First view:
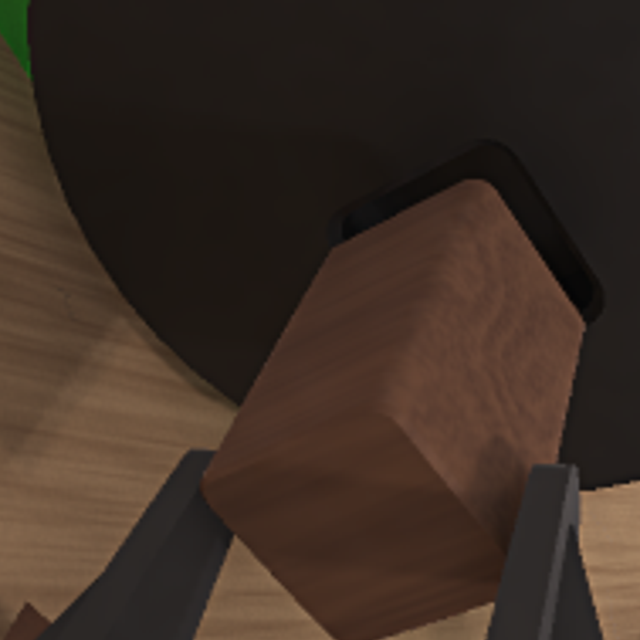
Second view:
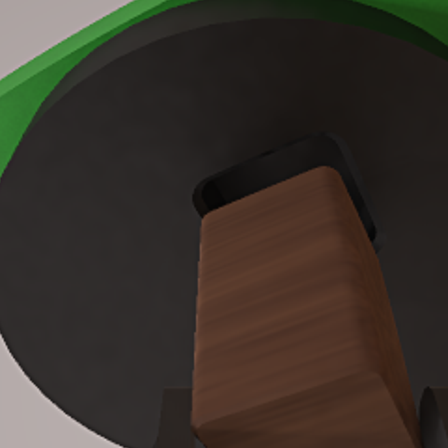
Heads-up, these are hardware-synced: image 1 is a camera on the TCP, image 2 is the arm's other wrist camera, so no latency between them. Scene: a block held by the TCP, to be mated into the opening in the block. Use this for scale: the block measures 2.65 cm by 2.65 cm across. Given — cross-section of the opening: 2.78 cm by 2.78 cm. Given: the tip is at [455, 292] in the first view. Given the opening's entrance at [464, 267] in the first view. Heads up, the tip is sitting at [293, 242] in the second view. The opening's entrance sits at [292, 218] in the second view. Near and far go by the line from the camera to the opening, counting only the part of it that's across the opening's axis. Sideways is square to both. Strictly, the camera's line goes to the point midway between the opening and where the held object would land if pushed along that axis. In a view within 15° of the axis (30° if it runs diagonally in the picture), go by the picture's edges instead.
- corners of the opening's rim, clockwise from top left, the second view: [194, 191], [332, 133], [382, 245], [258, 292]
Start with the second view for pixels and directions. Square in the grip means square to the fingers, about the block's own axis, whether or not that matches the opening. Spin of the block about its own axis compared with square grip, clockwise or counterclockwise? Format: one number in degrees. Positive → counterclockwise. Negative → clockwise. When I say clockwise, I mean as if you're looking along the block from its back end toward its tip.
27
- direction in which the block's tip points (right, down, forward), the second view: [0.00, -0.75, 0.66]
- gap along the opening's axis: 7.3 mm
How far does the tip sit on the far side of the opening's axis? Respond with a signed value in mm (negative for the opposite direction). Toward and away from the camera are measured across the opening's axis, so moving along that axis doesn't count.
0.4
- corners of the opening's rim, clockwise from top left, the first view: [327, 228], [494, 141], [602, 307], [439, 379]
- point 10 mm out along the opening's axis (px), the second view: [296, 249]
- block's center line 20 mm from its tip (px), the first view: [420, 380]
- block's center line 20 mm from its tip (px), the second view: [301, 314]
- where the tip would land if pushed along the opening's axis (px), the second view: [290, 220]
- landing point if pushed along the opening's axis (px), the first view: [466, 264]
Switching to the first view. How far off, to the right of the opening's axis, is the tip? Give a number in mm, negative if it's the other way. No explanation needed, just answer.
0.1
